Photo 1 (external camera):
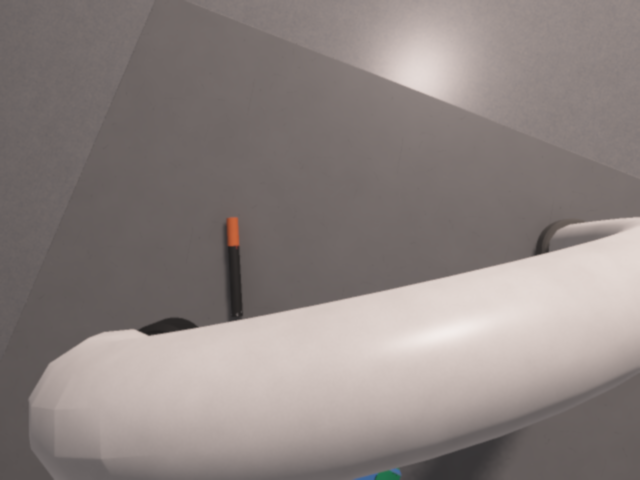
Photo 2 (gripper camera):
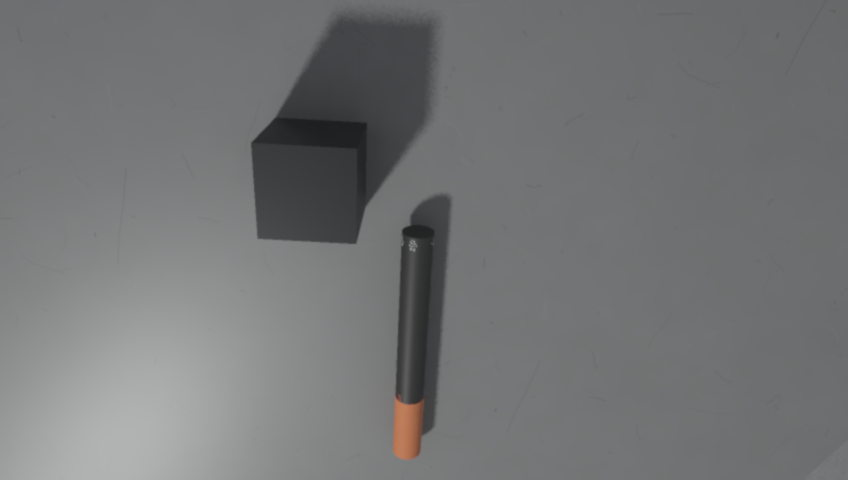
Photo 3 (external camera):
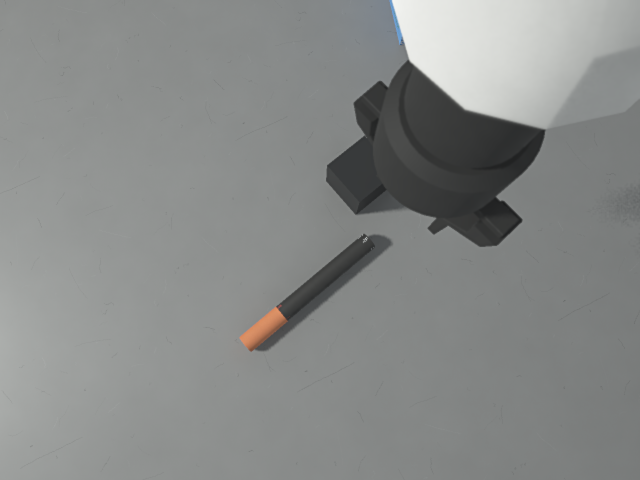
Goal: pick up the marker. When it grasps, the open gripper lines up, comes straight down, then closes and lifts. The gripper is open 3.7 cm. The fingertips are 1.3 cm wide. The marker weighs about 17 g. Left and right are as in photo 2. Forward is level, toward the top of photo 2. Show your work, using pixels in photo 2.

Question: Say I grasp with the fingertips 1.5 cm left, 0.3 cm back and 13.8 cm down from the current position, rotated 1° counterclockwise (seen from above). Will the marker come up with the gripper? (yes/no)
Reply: Open fingertips: [370, 256] and [452, 257]
Their height above the table: 3.1 cm
Way in: clear.
Between the pads: nothing. They close 1.5 cm short of it.
Answer: no
